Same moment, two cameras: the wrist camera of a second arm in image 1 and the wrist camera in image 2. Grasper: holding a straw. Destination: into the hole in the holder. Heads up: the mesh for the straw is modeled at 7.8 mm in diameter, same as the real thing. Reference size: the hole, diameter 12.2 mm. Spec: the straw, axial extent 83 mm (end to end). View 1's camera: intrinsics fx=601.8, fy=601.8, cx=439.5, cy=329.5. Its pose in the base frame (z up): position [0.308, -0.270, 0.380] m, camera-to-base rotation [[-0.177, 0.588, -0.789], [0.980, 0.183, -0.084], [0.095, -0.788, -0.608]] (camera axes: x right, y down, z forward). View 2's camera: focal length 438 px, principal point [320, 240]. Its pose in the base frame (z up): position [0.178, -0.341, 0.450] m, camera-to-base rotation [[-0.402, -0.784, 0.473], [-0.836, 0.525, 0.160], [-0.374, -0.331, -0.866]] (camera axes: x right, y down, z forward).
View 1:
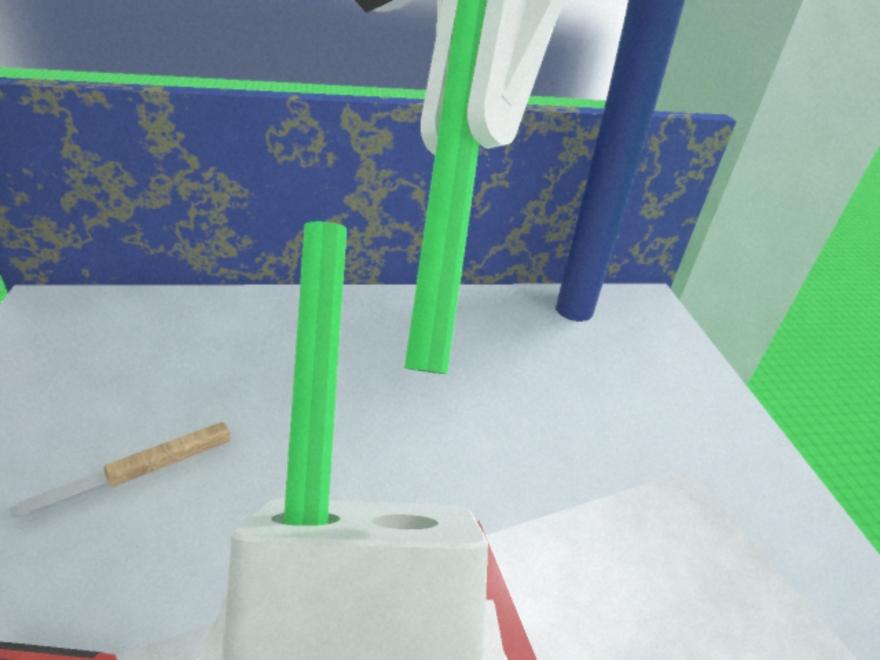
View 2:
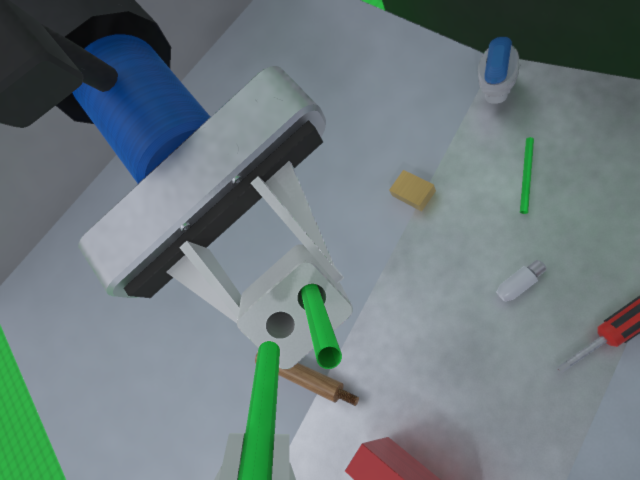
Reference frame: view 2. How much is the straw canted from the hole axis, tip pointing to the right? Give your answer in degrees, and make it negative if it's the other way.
+4
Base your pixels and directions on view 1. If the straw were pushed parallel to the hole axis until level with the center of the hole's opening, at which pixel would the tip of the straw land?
[417, 527]
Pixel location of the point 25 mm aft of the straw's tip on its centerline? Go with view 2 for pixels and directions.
[264, 393]
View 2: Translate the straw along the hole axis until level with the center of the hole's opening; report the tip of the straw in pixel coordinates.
[268, 321]
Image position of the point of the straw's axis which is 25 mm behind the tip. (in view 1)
[445, 236]
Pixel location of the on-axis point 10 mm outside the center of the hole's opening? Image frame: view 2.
[281, 335]
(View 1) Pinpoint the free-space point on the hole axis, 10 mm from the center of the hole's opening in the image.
[407, 465]
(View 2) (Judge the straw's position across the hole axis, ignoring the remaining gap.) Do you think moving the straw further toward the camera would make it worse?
Yes
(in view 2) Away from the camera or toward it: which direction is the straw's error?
Toward the camera.
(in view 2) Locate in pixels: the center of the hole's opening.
[280, 325]
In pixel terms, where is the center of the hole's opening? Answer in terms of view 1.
[404, 521]
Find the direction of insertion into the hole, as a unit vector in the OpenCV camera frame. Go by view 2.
[-0.12, -0.21, 0.97]
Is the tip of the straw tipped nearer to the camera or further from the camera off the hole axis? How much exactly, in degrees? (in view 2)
4° nearer
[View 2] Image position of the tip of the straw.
[269, 350]
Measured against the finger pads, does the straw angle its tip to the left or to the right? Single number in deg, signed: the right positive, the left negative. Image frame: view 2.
0
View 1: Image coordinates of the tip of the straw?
[425, 371]
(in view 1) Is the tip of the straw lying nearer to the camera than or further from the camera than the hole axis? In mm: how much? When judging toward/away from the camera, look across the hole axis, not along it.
4.5 mm nearer
